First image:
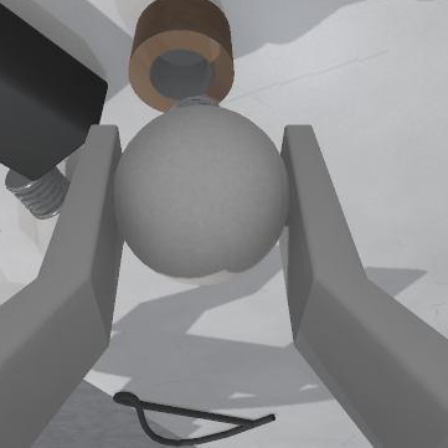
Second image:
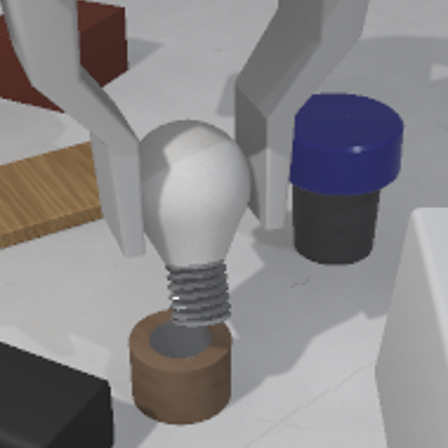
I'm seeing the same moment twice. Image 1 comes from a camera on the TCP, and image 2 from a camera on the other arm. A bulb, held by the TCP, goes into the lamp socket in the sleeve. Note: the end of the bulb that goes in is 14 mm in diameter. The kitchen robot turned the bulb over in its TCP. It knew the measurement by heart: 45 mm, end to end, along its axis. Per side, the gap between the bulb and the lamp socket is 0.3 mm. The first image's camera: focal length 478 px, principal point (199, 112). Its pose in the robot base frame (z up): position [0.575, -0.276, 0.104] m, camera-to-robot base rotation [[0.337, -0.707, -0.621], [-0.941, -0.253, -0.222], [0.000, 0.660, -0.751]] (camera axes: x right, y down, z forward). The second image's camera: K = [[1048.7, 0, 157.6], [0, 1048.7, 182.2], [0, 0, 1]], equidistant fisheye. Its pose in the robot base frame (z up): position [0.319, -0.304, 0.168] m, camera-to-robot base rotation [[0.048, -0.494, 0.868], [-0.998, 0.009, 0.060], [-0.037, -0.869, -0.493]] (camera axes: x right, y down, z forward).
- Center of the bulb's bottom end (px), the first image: (195, 124)
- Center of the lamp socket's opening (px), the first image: (181, 75)
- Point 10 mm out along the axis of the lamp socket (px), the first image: (180, 104)
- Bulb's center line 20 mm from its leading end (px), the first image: (198, 163)
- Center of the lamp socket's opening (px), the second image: (180, 338)
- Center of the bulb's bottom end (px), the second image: (201, 319)
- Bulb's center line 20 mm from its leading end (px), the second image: (192, 232)
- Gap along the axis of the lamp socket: 0.94 cm
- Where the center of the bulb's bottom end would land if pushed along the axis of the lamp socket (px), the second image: (202, 351)
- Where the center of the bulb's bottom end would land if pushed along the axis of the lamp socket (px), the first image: (195, 97)

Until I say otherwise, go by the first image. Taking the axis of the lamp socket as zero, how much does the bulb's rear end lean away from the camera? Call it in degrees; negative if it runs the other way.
-22.0

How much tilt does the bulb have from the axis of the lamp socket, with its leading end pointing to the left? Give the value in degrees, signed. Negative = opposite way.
1.3

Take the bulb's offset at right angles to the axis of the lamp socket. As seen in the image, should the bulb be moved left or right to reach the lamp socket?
Left

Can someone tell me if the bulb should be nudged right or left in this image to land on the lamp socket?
It should be nudged left.

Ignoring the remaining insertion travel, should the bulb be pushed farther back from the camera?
No.

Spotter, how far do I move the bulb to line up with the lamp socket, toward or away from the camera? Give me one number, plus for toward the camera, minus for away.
+6.2 mm

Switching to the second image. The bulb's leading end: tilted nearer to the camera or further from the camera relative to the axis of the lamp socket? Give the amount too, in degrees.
21.6 deg nearer

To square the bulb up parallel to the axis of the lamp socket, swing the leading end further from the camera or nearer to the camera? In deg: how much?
21.6 deg further
